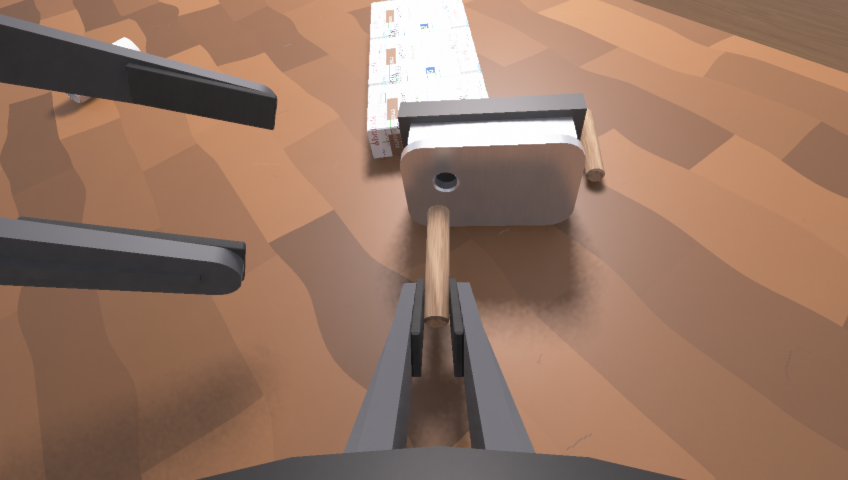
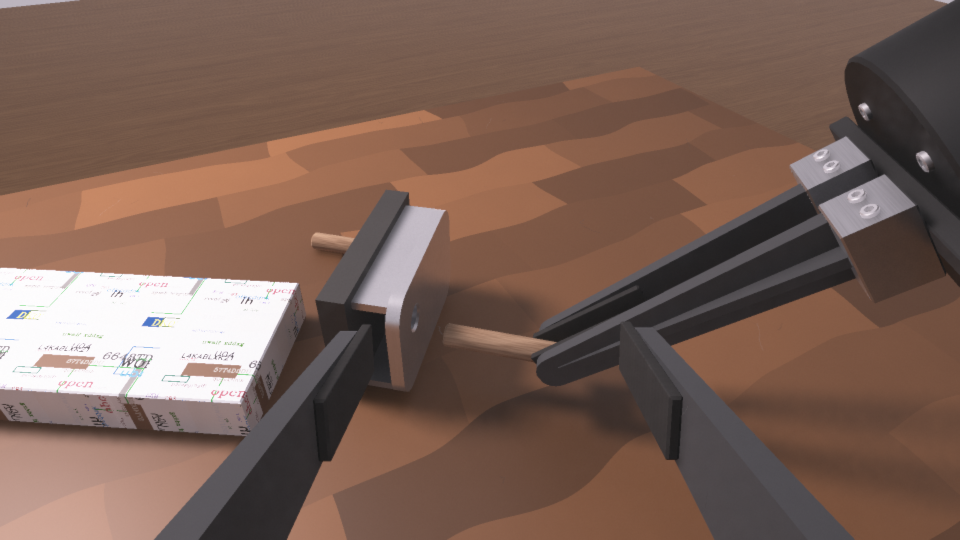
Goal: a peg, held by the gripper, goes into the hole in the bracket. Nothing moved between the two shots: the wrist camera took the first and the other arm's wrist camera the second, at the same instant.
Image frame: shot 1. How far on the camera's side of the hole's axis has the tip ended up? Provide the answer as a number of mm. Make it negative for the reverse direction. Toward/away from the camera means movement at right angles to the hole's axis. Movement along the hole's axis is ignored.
-3.7
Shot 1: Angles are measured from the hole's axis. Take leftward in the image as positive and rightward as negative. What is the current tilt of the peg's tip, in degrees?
2°
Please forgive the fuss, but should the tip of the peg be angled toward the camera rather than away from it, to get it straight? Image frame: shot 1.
No
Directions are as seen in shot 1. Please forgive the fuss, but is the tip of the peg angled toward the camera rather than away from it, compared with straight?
Yes
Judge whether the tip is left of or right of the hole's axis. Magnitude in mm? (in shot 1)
left, 2.1 mm
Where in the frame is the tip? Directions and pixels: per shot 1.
[438, 210]
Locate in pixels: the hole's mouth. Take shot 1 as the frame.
[445, 182]
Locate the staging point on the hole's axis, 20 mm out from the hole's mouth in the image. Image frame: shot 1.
[443, 221]
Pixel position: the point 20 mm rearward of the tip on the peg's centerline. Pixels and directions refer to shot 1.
[437, 254]
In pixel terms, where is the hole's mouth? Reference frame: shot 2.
[415, 317]
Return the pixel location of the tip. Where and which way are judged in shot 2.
[444, 334]
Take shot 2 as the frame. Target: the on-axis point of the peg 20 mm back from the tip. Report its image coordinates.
[501, 344]
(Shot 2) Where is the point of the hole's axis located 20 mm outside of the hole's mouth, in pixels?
[471, 325]
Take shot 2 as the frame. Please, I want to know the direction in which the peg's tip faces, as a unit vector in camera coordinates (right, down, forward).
[-0.98, -0.17, 0.09]
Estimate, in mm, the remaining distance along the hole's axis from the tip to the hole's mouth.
11.1 mm
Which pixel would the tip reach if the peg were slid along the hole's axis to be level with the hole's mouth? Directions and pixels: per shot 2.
[414, 329]
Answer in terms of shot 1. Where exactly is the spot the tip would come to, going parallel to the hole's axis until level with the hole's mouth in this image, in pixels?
[440, 189]
